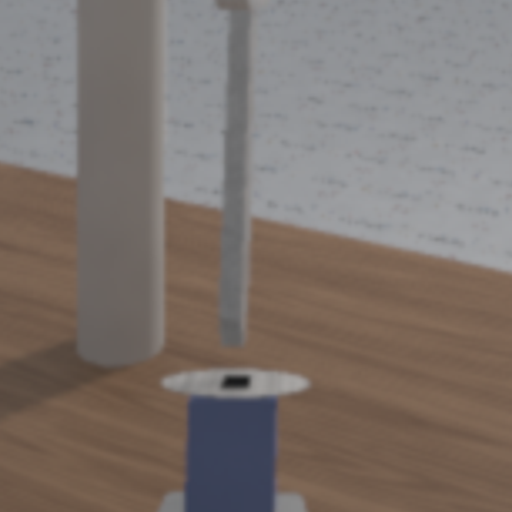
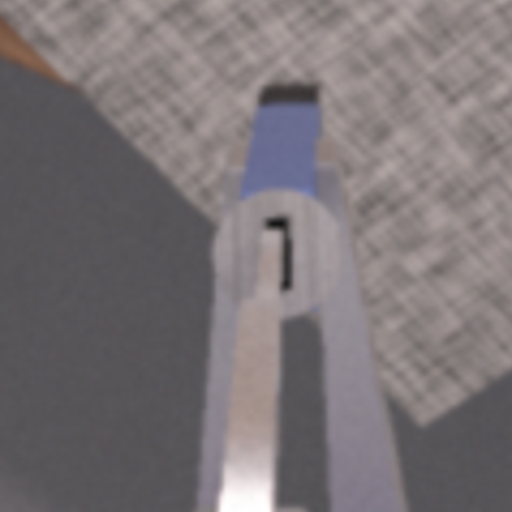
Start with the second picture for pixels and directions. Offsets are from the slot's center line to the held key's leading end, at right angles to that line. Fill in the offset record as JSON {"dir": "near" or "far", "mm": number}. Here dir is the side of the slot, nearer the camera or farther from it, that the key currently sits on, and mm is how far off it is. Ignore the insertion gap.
{"dir": "near", "mm": 2.4}
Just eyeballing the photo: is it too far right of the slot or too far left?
It's too far left.
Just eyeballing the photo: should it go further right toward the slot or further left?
It should go further right.
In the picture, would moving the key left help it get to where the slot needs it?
No
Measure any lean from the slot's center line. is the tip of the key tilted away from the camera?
no
